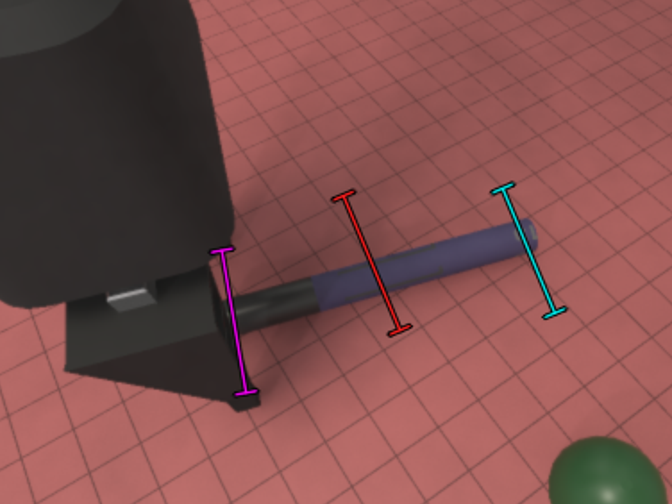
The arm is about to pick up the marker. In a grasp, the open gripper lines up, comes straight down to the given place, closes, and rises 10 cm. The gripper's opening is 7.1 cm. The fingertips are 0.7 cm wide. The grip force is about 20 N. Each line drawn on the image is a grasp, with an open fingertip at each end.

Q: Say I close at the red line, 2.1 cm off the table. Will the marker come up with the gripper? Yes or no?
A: No
